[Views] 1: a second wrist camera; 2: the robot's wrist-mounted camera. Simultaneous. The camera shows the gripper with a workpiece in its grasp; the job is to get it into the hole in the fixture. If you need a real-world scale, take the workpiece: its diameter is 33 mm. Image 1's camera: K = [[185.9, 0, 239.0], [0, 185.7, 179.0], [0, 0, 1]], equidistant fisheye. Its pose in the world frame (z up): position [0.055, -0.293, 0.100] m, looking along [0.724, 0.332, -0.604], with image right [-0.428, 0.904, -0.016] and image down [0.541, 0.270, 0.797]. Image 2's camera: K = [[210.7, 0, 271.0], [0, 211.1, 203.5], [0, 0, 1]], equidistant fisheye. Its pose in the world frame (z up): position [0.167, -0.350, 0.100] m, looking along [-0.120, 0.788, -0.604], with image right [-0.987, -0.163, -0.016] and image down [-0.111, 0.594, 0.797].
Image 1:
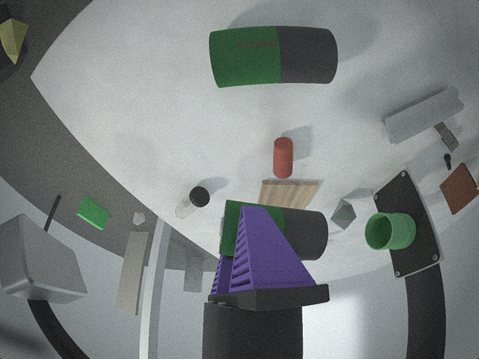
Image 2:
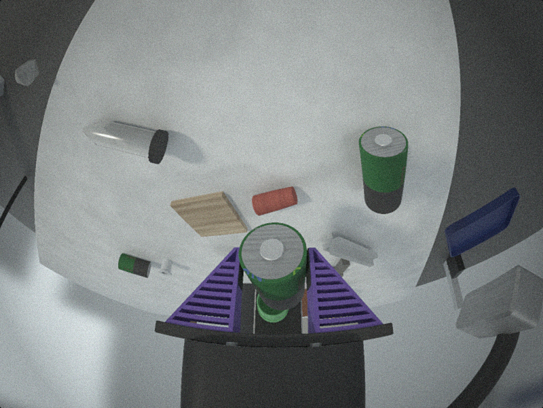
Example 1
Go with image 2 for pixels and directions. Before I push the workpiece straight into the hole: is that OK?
No. Tilt the workpiece's rear end 6° to the right and 4° toward the bottom of the picture, pivoting on its tip. Shift the workpiece 6.9 mm to the left and 8.1 mm toward the top of the picture. Then push it straight in.

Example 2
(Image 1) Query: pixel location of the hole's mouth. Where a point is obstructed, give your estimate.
x=378, y=231

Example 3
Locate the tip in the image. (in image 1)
x=315, y=235

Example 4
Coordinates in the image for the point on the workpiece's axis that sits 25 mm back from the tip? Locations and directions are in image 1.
x=280, y=233

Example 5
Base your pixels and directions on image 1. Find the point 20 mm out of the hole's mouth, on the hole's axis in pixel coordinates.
x=366, y=231

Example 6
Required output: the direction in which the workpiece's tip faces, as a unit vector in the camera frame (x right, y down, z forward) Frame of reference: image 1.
[0.99, 0.15, 0.08]

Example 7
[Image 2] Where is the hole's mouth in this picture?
x=273, y=300

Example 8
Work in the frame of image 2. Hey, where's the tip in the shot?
x=282, y=288

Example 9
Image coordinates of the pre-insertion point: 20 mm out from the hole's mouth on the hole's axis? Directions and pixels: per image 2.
x=273, y=297

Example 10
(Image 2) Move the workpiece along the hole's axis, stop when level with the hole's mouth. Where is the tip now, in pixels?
x=279, y=307

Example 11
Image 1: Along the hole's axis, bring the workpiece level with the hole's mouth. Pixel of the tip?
x=385, y=236
